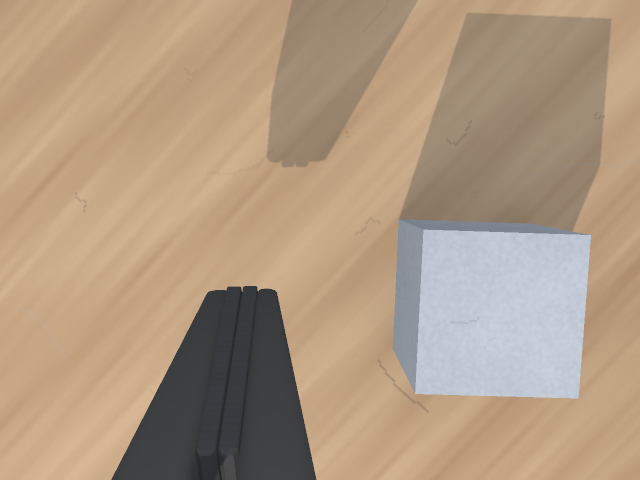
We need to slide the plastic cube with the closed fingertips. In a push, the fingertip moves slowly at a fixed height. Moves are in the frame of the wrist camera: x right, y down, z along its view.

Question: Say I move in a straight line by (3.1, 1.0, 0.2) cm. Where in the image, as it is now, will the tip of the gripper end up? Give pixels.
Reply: (451, 372)

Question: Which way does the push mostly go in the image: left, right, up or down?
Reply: right

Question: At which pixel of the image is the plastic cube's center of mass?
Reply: (479, 299)

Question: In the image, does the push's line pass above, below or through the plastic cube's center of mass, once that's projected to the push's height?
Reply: Below it

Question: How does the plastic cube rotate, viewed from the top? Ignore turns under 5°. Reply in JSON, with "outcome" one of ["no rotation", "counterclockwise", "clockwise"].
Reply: {"outcome": "counterclockwise"}
